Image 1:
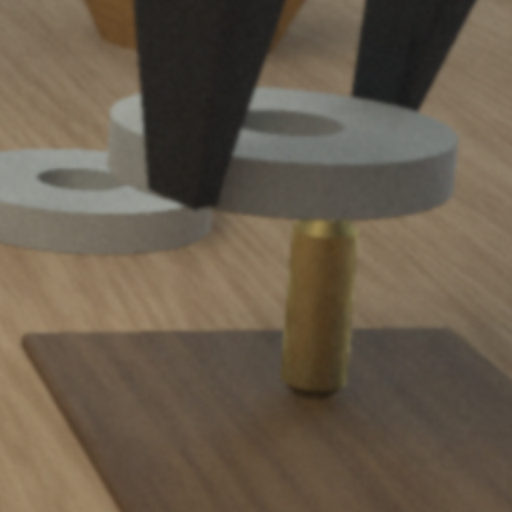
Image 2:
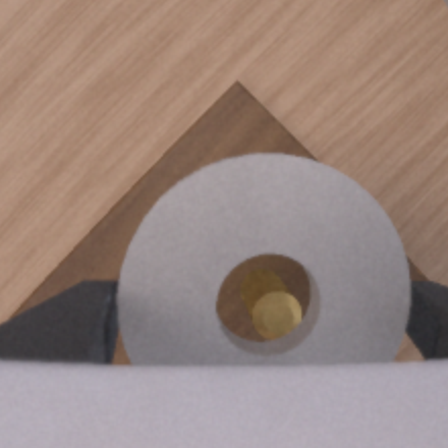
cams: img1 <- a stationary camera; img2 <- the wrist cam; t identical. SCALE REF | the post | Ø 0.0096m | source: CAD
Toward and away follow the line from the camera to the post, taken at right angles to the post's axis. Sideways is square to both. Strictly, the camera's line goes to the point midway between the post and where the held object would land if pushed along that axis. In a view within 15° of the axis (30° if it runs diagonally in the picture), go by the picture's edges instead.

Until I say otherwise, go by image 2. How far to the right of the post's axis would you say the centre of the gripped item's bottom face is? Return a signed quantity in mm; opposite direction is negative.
-0.3
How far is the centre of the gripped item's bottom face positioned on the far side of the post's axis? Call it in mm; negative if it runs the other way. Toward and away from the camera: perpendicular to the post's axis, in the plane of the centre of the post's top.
-7.2
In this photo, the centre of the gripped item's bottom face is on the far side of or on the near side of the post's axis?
near side
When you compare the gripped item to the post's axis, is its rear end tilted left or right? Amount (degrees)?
0 deg
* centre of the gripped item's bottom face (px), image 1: [279, 175]
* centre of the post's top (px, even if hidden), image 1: [326, 216]
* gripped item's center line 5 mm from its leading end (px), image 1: [282, 141]
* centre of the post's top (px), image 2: [278, 318]
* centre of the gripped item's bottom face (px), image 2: [262, 294]
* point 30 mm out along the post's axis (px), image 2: [312, 376]
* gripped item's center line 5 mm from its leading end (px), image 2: [266, 301]
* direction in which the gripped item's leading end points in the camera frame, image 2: [-0.04, -0.12, 0.99]
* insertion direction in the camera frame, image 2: [-0.04, -0.12, 0.99]
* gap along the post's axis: 5.5 mm
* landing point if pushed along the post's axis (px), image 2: [258, 288]
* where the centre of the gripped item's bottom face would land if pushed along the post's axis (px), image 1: [276, 213]
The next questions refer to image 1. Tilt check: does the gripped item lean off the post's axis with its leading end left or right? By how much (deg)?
0 deg
